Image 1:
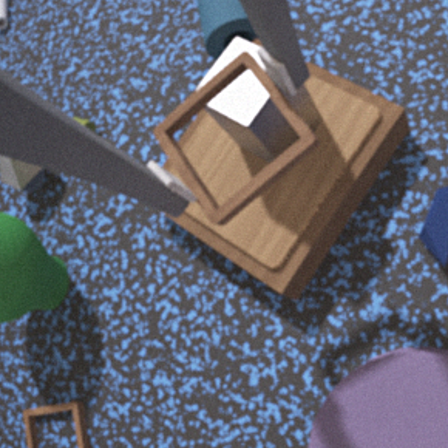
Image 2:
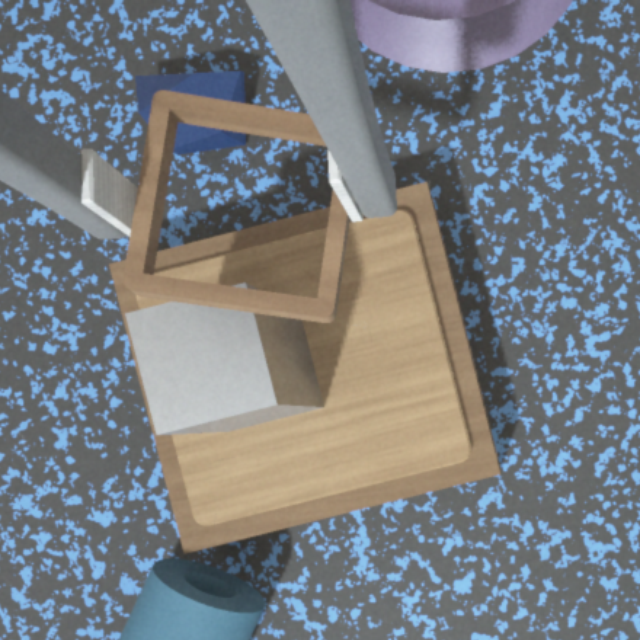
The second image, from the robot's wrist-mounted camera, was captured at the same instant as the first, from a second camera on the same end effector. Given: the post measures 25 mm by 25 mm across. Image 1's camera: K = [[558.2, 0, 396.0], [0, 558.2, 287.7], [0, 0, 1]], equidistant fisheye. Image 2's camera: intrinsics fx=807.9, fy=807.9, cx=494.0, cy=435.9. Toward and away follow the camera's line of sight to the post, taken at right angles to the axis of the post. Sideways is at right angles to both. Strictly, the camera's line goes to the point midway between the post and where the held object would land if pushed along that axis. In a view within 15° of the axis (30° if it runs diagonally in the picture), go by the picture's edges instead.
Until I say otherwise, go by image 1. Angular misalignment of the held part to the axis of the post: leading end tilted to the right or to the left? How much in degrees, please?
7 degrees right

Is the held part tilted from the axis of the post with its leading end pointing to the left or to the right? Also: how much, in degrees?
7 degrees right

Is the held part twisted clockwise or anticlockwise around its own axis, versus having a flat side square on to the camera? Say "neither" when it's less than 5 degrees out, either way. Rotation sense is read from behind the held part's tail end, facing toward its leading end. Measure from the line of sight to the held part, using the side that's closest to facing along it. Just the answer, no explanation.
Clockwise

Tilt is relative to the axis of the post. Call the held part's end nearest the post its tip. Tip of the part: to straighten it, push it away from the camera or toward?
Toward

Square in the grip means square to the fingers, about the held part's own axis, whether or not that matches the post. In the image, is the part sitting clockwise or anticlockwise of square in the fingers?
clockwise

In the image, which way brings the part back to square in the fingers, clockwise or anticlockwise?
anticlockwise

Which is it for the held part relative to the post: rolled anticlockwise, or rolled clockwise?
Clockwise

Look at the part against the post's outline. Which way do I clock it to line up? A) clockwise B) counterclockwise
B

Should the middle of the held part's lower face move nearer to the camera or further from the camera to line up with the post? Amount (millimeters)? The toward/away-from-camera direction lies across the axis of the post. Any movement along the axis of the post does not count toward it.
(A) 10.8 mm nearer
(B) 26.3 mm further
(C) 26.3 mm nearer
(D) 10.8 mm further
B
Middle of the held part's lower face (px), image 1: (236,138)
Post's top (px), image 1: (241,79)
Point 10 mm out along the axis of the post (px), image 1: (229,63)
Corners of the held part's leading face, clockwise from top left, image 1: (160,135), (252,55), (322,144), (221,228)
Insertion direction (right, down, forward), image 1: [0.11, 0.16, 0.98]
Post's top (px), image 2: (201,359)
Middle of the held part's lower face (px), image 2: (249,214)
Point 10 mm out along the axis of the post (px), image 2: (180,355)
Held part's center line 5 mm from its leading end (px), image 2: (243,204)
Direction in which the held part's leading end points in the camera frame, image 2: [-0.11, 0.07, 0.99]
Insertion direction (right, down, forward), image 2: [0.02, -0.02, 1.00]
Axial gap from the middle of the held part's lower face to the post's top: 13.8 mm
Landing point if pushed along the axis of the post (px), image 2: (271,231)
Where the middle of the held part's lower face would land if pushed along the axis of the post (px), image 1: (253,157)

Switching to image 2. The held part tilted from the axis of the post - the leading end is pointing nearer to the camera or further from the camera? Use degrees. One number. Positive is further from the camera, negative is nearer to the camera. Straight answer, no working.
4
